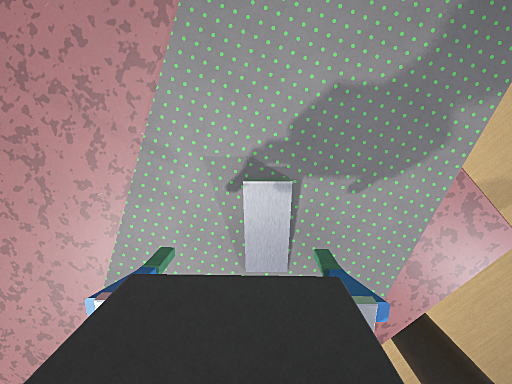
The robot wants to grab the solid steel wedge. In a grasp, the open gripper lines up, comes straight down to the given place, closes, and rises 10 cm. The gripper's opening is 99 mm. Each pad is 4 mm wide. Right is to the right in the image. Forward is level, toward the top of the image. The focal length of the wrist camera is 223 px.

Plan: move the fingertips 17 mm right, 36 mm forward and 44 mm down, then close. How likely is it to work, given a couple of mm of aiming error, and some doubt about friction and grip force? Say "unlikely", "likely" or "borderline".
borderline

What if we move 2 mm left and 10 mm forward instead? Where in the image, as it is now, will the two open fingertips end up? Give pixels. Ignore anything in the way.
(171, 238) and (312, 239)

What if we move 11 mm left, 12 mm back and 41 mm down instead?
(180, 242) and (289, 243)

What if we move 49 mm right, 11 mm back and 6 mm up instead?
(243, 271) and (385, 273)

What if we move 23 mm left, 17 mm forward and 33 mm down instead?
(160, 214) and (277, 215)
